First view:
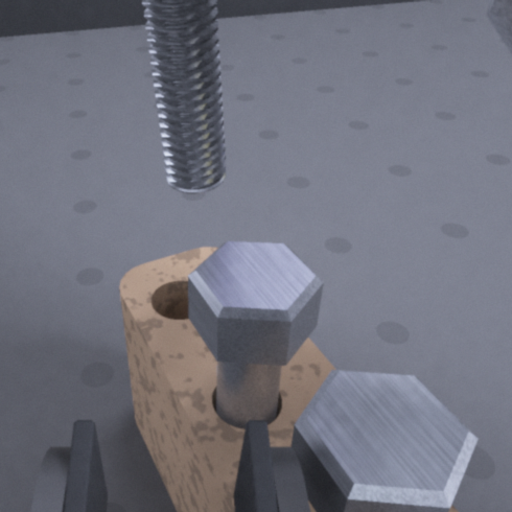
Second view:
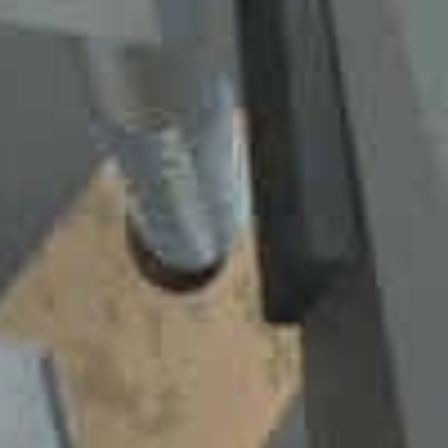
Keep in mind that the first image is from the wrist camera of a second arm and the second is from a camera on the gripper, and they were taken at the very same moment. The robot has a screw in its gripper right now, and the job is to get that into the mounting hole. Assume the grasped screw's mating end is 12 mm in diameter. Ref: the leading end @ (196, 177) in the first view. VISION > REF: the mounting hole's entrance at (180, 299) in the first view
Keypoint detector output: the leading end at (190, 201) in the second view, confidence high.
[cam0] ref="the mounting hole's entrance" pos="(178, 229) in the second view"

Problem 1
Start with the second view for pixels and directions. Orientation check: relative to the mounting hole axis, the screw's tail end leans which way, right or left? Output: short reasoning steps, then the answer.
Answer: Leading end at (190, 201)
30 mm back along its center line: (162, 98)
If it were straight, that would be at (197, 109)
The difference has a component of 34.0 px left
At about 11.85 px/mm, that's 34.0 / 11.85 = 2.9 mm
Its tail end leans asin(2.9 / 30) = 6° that way, so its leading end points right
Answer: Left
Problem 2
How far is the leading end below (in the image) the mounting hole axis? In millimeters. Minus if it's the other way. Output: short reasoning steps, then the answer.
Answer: Leading end at (190, 201), mounting hole at (178, 229)
Gap along the axis ≈ 33.0 mm
Pushed straight in, it lands at (185, 270)
Its miss has a component of 40.6 px down in the image
Scale that way ≈ 9.62 px/mm
Offset = 40.6 / 9.62 = 4.2 mm
Answer: 4.2
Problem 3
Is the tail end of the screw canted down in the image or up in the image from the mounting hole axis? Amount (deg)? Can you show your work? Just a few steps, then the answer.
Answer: Leading end at (190, 201)
30 mm back along its center line: (162, 98)
If it were straight, that would be at (197, 109)
The difference has a component of 12.4 px up in the image
At about 13.07 px/mm, that's 12.4 / 13.07 = 0.9 mm
Its tail end leans asin(0.9 / 30) = 2° that way, so its leading end points down in the image
Answer: 2° up
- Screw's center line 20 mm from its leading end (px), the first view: (187, 81)
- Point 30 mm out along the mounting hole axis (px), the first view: (175, 187)
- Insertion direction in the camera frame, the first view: [0.04, 0.78, 0.62]
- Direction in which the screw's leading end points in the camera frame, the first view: [0.11, 0.73, 0.67]
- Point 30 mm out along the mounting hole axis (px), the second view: (181, 162)
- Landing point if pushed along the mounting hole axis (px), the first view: (197, 302)
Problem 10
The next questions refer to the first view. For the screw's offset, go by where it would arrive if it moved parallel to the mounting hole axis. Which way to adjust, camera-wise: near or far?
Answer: Far.
